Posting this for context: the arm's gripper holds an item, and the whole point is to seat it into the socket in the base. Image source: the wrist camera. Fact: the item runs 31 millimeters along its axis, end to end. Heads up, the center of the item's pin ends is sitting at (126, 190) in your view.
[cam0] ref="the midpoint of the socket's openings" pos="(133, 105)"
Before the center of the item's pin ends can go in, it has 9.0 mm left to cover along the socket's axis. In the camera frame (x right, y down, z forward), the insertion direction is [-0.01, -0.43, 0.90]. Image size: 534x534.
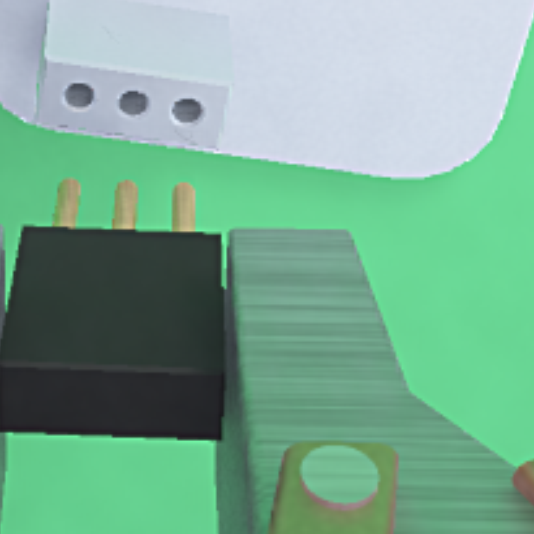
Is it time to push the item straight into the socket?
Not yet. Tilt the item's rear end 7 degrees away from the camera, pivoting on its tip. Roll it 8 degrees clockwise, as seen from its rear end. Shift the item 3.1 mm towards the camera. Then slide it straight in.

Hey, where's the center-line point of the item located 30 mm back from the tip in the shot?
(110, 397)

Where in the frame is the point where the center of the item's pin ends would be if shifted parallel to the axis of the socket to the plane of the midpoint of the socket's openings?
(127, 132)
